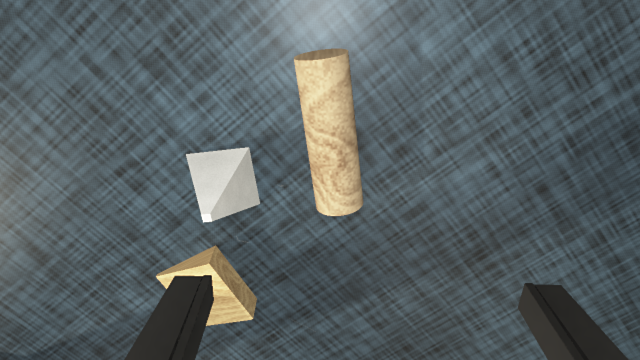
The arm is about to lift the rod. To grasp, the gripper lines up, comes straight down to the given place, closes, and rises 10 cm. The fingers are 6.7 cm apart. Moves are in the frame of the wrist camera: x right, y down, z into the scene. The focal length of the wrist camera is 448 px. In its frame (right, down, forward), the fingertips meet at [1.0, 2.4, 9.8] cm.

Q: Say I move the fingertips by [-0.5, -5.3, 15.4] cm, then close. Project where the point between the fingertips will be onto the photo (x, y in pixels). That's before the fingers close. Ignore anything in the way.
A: [328, 128]

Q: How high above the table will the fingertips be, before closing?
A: 3.0 cm

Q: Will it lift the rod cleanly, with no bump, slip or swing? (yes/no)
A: no

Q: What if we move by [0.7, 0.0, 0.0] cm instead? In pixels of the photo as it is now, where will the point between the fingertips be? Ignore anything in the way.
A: [401, 290]

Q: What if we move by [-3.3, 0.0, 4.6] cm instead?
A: [250, 254]

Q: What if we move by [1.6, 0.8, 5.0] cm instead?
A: [400, 278]

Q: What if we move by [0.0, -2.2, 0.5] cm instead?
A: [365, 191]

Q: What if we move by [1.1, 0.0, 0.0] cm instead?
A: [418, 290]

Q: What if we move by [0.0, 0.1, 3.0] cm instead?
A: [356, 269]

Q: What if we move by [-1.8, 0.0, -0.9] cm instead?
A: [282, 299]
